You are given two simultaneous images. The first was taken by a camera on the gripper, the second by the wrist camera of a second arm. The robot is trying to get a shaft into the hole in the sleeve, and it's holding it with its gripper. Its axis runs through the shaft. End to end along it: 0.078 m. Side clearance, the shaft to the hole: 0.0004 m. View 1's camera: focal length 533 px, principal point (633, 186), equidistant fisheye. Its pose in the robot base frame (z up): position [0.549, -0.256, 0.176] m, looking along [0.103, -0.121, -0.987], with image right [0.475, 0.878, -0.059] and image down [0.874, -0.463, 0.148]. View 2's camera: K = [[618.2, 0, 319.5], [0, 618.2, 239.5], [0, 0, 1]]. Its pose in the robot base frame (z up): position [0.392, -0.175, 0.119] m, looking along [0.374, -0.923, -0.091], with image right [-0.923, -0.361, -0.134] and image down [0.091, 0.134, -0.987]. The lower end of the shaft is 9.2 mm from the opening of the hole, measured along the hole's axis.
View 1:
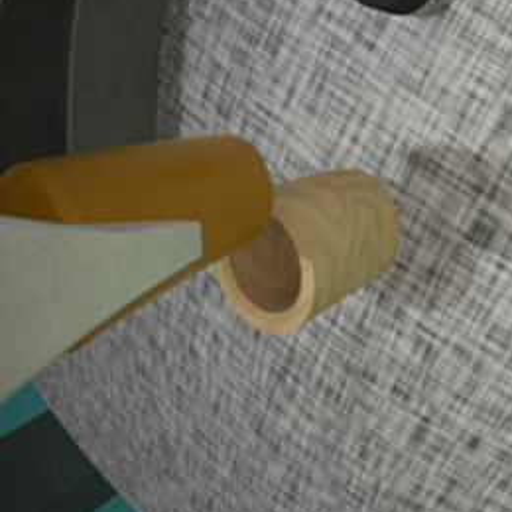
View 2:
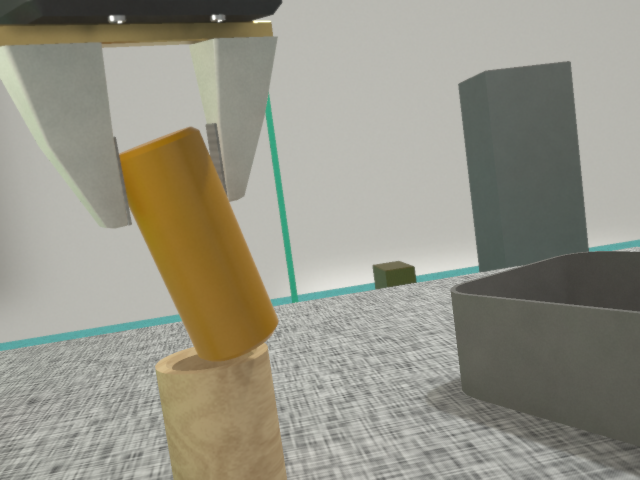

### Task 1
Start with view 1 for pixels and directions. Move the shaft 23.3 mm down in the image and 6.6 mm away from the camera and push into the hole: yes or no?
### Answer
No. Tilt the shaft's rear end 4° up in the image and 16° away from the camera, pivoting on its tip. Then make that move, and slide it straight in.
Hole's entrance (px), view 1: (258, 264)
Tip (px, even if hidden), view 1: (229, 190)
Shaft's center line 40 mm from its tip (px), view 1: (148, 218)
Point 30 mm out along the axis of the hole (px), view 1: (189, 294)
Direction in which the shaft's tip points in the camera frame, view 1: [-0.23, -0.14, 0.96]
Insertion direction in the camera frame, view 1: [0.06, -0.15, 0.99]
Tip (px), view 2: (240, 340)
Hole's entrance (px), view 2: (212, 355)
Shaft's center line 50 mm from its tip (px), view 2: (185, 217)
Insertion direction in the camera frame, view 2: [0.13, 0.99, 0.09]
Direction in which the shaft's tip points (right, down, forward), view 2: [0.34, 0.90, 0.27]
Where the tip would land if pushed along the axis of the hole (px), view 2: (243, 364)
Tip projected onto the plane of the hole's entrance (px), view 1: (249, 185)
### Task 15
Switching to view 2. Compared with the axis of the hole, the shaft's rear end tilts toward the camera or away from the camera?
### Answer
Toward
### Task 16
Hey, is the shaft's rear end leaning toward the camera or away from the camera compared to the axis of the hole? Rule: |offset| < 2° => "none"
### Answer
Toward
